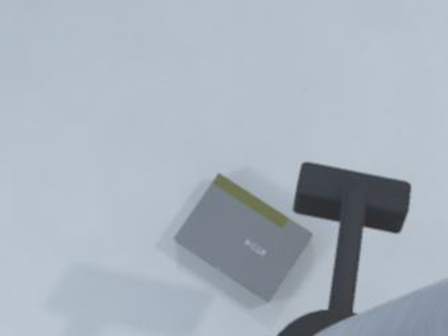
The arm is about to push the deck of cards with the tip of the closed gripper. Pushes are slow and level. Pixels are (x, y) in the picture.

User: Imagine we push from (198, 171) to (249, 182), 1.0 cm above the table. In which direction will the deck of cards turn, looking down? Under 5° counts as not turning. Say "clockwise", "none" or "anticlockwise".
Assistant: clockwise
